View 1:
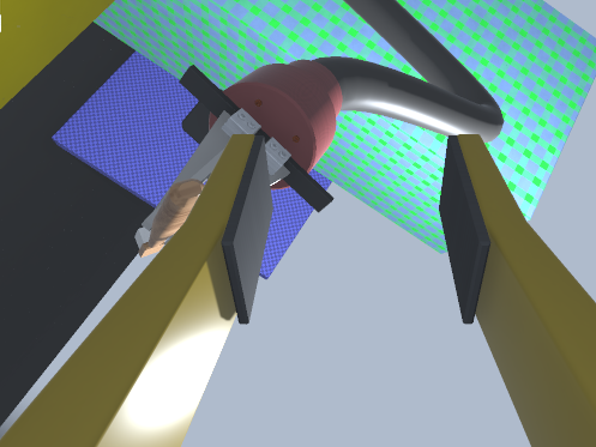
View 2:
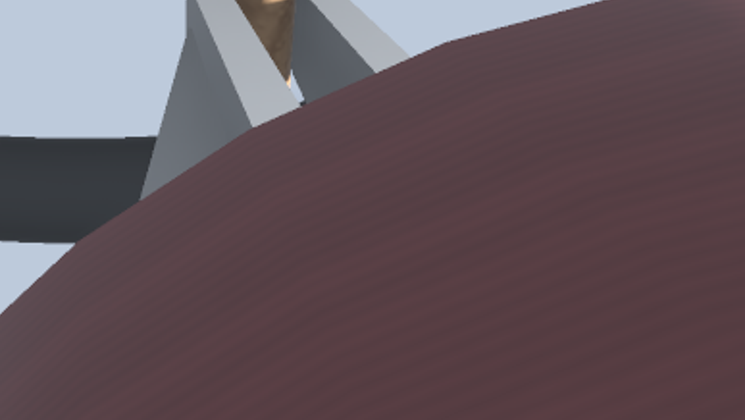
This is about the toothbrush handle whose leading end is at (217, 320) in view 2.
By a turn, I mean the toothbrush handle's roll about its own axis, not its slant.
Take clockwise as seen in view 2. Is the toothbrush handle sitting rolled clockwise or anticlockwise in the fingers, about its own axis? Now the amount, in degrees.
27° anticlockwise
